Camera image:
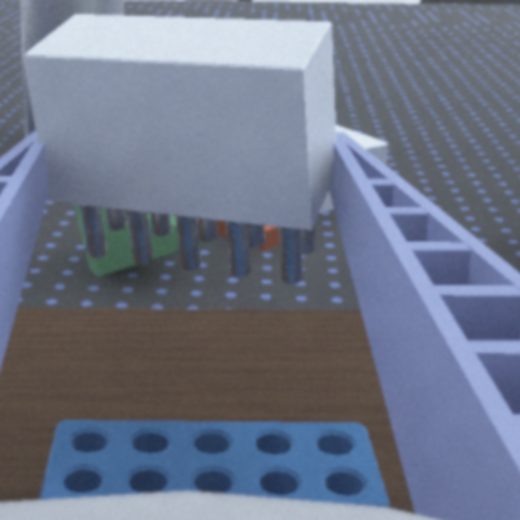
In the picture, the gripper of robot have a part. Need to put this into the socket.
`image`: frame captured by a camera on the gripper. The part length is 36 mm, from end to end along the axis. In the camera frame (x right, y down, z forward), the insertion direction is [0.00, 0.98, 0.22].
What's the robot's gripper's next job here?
Tilt the part's rear end 6° to the right and 11° further from the camera, pivoting on its bottom. Roll it 20° anticlockwise, as seen from its rear end. Shift the part 2.0 mm to the right and 33.2 mm nearer to the camera. Then slide it straight in.
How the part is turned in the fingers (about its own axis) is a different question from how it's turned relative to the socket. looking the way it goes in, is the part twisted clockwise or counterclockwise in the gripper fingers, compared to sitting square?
clockwise
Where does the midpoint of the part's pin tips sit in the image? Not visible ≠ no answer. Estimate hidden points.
(199, 250)
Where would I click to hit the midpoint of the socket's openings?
(212, 459)
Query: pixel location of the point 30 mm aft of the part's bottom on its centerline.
(180, 76)
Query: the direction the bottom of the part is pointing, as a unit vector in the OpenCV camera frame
[0.10, 0.91, 0.39]
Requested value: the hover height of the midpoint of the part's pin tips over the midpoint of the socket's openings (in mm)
14.3 mm
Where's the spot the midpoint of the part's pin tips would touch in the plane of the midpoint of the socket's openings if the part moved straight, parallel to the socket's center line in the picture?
(199, 333)
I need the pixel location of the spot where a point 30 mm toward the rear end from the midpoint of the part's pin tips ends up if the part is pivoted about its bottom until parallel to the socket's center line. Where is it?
(201, 63)
